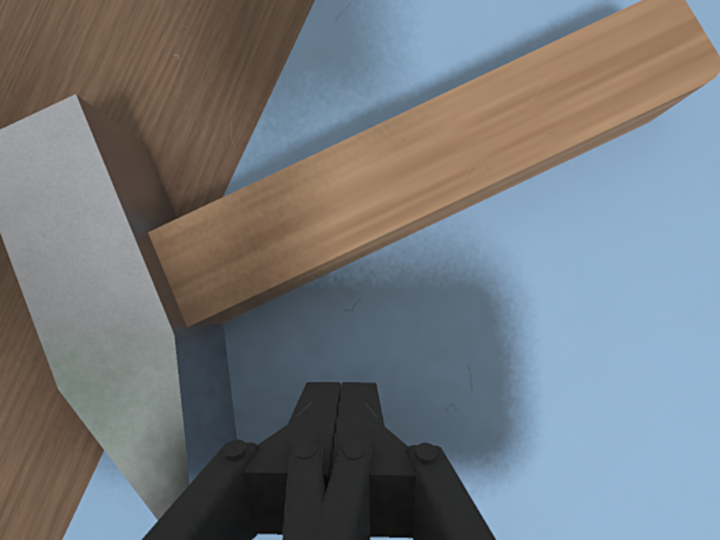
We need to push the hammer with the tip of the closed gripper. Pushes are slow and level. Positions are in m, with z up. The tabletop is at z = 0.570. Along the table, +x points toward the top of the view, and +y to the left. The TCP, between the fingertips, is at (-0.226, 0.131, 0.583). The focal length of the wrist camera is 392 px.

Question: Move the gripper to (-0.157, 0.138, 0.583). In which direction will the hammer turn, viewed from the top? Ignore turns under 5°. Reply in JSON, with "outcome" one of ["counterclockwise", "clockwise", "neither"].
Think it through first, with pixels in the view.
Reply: The push goes from (342, 409) to (319, 174).
In the view, it goes mostly up.
The center of mass is at (151, 280). Projected to the push's height, it's at (156, 281).
The push's line passes right of the center of mass.
Pushing up, right of the center of mass, turns it counterclockwise.
Answer: {"outcome": "counterclockwise"}
